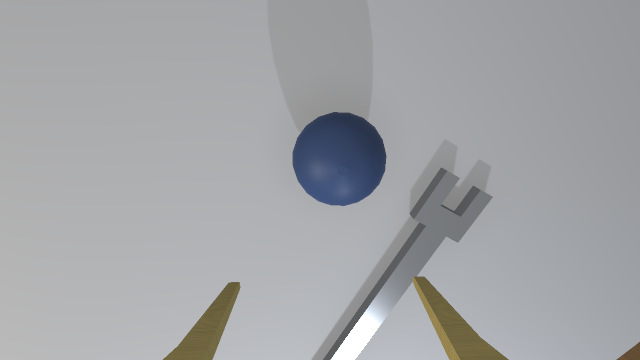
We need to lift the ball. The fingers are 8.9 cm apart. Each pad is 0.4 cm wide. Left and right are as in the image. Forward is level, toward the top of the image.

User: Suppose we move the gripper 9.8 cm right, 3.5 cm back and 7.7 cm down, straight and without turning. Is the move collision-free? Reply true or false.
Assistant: true

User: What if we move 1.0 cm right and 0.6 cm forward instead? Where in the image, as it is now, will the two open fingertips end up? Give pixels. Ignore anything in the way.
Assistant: (257, 273) and (433, 268)

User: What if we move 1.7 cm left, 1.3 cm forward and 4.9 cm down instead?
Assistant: (232, 221) and (365, 216)

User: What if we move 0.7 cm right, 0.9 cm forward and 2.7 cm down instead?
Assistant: (262, 242) and (412, 238)
